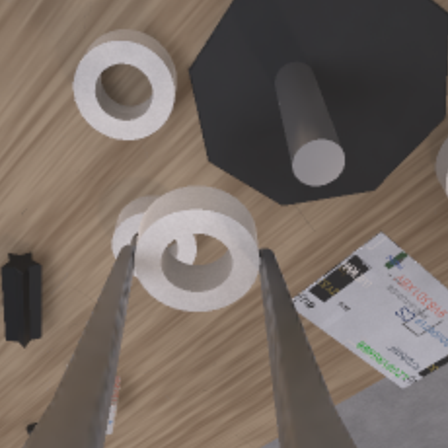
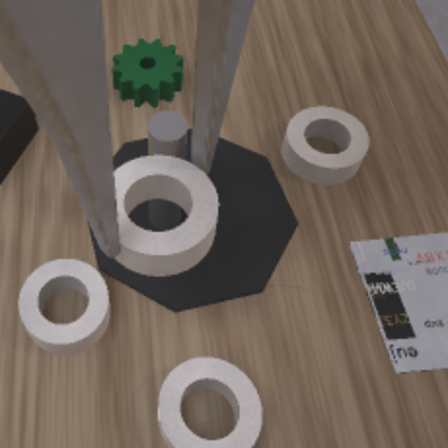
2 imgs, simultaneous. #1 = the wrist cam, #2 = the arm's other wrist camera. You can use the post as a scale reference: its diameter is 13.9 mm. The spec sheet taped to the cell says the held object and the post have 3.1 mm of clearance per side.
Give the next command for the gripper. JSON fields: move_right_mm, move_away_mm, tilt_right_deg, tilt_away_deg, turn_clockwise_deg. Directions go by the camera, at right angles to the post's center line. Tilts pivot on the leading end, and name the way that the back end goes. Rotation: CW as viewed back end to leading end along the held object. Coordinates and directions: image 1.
{"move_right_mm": 35.8, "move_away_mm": -19.5, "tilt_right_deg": -1, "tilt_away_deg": 1, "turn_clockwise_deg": 0}
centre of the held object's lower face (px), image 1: (197, 237)
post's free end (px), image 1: (318, 163)
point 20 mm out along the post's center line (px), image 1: (329, 201)
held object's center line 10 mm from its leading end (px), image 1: (196, 257)
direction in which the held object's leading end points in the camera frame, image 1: [0.04, -0.59, 0.80]
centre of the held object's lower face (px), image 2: (158, 225)
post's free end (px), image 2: (167, 125)
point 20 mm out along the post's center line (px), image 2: (169, 86)
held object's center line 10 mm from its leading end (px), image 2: (158, 208)
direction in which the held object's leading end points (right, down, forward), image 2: [0.09, 0.59, 0.80]
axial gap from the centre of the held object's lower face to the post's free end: 0.6 mm
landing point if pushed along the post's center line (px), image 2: (158, 226)
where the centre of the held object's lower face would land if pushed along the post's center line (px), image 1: (197, 236)
